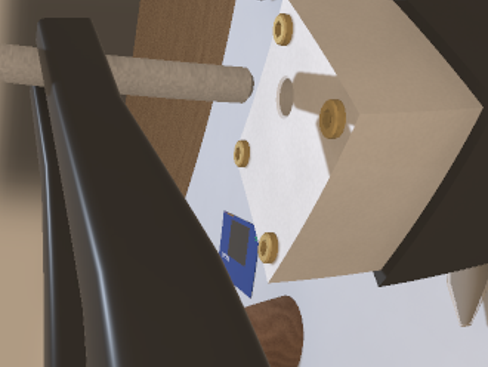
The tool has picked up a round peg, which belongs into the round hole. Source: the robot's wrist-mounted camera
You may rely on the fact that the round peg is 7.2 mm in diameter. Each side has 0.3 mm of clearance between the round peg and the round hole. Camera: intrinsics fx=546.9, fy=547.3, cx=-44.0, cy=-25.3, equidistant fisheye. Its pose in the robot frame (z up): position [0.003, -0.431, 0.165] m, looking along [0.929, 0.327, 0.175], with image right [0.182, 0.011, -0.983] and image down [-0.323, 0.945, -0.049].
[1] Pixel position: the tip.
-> (249, 85)
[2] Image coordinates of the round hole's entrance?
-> (284, 97)
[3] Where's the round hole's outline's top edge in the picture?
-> (285, 78)
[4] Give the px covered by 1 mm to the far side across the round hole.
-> 1.9
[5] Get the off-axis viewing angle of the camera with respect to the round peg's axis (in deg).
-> 65°
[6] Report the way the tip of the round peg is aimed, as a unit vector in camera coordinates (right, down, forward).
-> [0.99, 0.11, -0.11]
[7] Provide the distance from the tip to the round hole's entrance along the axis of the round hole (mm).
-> 9 mm
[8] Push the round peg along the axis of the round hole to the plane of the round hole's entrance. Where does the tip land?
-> (289, 86)
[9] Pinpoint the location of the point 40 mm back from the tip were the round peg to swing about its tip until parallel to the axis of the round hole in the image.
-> (53, 78)
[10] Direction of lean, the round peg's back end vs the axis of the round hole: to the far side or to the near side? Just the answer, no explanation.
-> near side
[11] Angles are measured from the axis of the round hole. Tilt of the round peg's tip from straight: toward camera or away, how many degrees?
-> Away, 4°
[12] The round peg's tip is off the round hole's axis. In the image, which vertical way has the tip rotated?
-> Down
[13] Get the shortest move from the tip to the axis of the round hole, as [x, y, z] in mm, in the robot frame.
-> [0.7, 3.1, 0.0]
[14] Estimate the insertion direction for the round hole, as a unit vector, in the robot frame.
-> [0.00, 0.00, -1.00]
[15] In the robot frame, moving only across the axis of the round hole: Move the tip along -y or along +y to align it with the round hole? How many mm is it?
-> +y, 3 mm
